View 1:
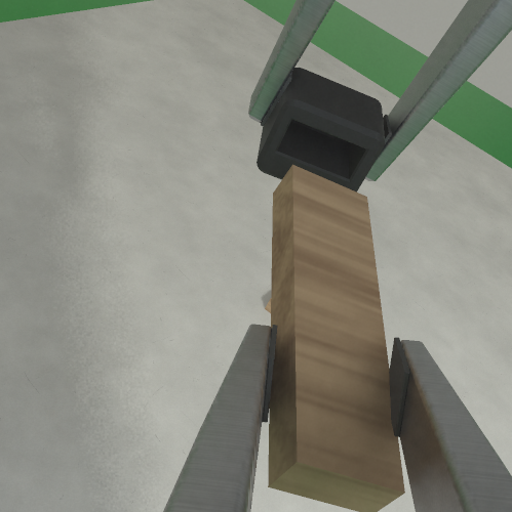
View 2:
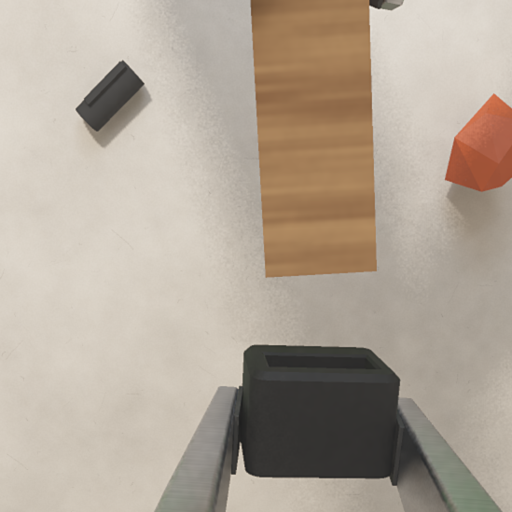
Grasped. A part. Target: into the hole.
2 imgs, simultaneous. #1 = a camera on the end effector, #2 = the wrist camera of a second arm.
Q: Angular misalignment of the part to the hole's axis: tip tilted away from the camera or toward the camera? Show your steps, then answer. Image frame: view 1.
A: If it were straight, the part would be seen about 34° from end-on
It's seen about 40° from end-on
Its rear end leans 40 - 34 = 6° away from the camera, so its tip points toward the camera
=> Toward
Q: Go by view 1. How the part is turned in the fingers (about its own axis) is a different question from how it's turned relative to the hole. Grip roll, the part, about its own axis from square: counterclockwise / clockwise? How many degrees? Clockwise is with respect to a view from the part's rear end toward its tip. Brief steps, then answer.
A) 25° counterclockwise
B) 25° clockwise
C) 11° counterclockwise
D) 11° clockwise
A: Across its tip, its midline runs from (282, 179) to (356, 210)
Square in the fingers, that would run from (277, 193) to (362, 196)
So it's rolled about 25° clockwise
=> B
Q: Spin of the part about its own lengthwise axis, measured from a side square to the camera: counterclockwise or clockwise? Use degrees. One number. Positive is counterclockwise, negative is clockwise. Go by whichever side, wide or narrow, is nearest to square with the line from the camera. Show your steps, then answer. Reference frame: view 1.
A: Across its tip, its midline runs from (282, 179) to (356, 210)
Square to the camera, that would run from (277, 197) to (363, 192)
So it's rolled about 33° clockwise
=> -33
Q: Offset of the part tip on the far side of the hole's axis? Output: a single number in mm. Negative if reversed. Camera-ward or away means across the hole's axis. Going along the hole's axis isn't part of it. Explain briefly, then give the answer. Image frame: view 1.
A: View 1: tip at (320, 194), hole at (321, 151)
View 2: tip at (318, 272), hole at (319, 360)
Let g be the gap along the axis, d the offset away from view 1's camera, and s the offset to the right in view 1
s ≈ 0.2 mm
In view 1 it looks 12.3 mm out along the axis: 0.51 g + 0.86 d = 12.3
In view 2 it looks 19.8 mm out along the axis: 0.97 g + 0.21 d - 0.14 s = 19.8
Solving: g = 19.9 mm, d = 2.5 mm
=> 2.5
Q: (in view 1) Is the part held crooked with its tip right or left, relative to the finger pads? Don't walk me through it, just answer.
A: Left
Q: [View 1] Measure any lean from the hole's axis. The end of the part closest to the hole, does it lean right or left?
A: It leans left.
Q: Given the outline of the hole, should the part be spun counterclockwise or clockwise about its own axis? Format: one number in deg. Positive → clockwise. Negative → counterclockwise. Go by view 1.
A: -6
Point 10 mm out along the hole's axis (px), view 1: (320, 168)
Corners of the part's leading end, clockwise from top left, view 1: (292, 164), (367, 196), (345, 223), (272, 193)
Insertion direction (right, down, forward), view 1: [0.10, -0.64, 0.76]
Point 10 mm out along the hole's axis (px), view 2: (322, 317)
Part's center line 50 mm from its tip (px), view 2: (309, 40)
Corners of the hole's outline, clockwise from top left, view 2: (264, 352), (365, 355), (378, 368), (269, 366)
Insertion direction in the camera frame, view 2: [-0.04, 0.97, 0.22]
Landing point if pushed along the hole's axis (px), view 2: (313, 357)
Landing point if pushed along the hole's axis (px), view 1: (321, 158)
